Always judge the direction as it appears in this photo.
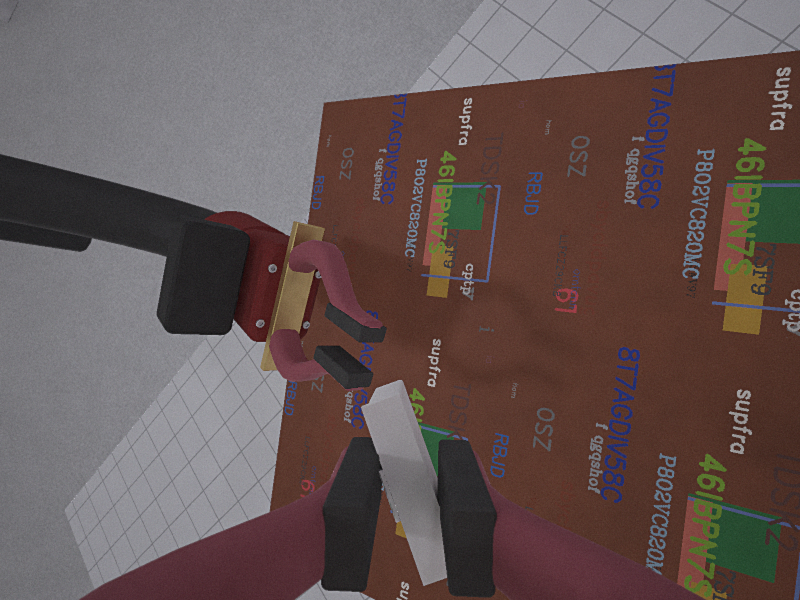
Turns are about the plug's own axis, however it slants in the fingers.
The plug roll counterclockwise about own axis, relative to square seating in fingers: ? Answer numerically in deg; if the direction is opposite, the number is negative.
21
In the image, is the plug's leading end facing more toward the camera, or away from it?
away
